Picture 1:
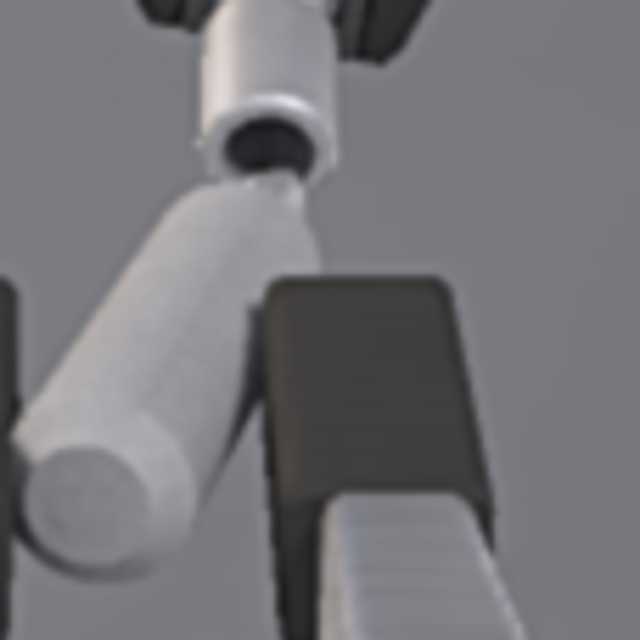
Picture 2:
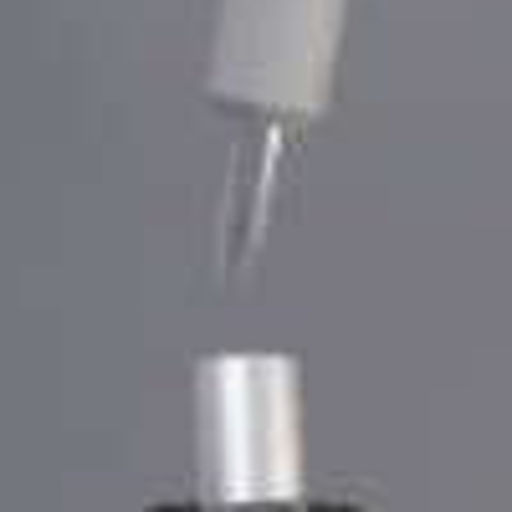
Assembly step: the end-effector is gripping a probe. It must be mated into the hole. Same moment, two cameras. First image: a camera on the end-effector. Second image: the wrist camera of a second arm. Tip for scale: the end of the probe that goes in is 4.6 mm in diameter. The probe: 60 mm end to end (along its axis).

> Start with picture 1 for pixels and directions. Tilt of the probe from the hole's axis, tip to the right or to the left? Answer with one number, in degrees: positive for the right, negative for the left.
10
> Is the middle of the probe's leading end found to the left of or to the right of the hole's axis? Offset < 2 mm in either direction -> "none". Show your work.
Tip at (290, 175), hole at (268, 153)
Gap along the axis ≈ 4.4 mm
Pushed straight in, it lands at (290, 137)
Its miss has a component of 21.2 px to the right
Scale that way ≈ 14.41 px/mm
Offset = 21.2 / 14.41 = 1.5 mm
So: none
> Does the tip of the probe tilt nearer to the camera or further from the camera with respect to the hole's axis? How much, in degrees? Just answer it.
20° further
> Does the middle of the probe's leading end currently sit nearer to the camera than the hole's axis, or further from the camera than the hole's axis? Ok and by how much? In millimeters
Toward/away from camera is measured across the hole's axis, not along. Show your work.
Picture 1: tip at (290, 175), hole at (268, 153)
Picture 2: tip at (228, 311), hole at (244, 359)
Let g be the gap along the axis, d the offset away from picture 1's camera, and s the offset to the right in picture 1
s ≈ 1.5 mm
In picture 1 it looks 1.5 mm out along the axis: 0.6 g + 0.8 d = 1.5
In picture 2 it looks 4.5 mm out along the axis: 0.99 g - 0.1 d + 0.01 s = 4.5
Solving: g = 4.4 mm, d = -1.4 mm
So: 1.4 mm nearer
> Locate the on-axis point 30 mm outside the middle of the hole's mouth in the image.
(266, 441)
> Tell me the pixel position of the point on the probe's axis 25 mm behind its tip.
(217, 293)
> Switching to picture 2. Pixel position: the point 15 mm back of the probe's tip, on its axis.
(256, 151)
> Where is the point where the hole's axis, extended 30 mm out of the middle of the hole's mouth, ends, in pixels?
(227, 50)
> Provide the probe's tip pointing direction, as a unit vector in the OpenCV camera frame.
[-0.18, 0.97, 0.17]
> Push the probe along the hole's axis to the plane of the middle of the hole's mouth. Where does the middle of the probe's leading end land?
(230, 358)
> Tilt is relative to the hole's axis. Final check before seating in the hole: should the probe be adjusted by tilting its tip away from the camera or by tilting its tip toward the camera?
It should be adjusted by tilting its tip 19° toward the camera.
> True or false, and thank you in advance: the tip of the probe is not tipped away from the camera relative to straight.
False
